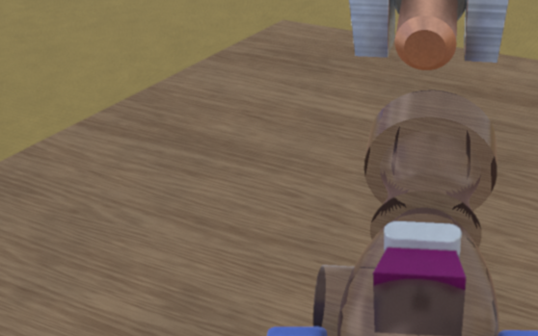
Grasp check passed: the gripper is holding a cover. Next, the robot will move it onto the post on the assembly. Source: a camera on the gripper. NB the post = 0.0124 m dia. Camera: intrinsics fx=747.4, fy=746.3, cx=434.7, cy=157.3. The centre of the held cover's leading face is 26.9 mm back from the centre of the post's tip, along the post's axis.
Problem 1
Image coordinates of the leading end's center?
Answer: (432, 142)

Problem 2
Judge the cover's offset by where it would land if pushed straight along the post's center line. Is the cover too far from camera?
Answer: Yes

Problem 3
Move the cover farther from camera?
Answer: No

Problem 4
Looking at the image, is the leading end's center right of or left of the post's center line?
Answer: right

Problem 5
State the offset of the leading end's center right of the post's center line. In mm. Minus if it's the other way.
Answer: 3

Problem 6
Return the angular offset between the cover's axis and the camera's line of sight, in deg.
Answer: 36 deg

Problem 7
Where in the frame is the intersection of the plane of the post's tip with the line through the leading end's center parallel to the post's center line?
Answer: (438, 64)

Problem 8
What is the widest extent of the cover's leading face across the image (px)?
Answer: 126 px

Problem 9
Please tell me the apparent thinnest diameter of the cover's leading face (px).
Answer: 101 px

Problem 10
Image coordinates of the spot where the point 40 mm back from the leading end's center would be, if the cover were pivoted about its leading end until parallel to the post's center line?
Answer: (419, 323)

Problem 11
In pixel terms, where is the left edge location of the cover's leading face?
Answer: (369, 137)

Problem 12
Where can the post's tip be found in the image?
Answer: (425, 48)

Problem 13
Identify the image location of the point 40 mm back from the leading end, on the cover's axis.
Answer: (418, 323)

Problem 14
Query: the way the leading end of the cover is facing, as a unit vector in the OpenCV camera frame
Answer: [0.04, -0.60, 0.80]
